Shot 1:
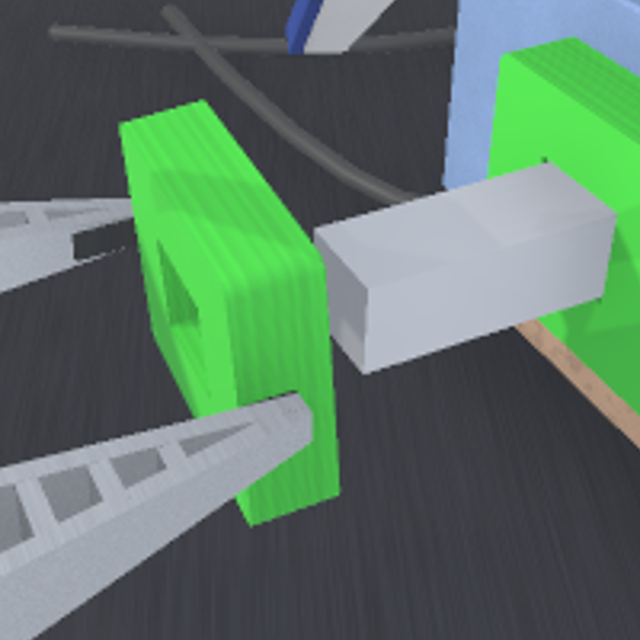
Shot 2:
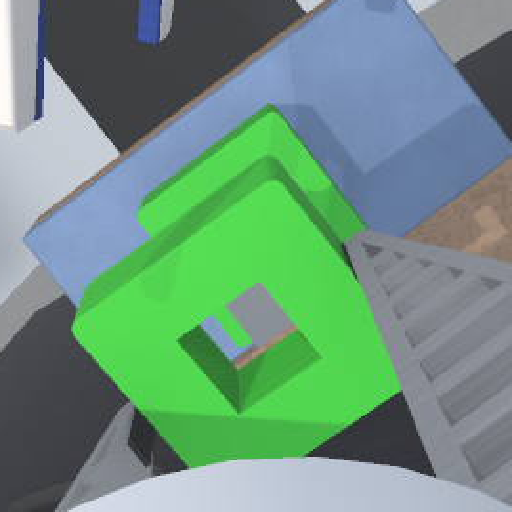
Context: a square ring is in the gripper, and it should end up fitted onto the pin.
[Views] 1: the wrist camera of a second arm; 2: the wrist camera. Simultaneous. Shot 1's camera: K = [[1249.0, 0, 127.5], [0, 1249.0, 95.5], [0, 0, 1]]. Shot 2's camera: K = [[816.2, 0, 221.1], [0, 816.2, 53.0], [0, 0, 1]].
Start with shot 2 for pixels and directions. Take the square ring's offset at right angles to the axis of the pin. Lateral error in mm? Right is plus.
-5.0 mm

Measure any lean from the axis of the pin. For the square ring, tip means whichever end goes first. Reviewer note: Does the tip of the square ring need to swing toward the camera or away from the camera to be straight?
The tip needs to swing 6.0° away from the camera.

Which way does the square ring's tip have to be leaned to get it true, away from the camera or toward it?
Away

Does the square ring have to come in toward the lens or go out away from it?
out
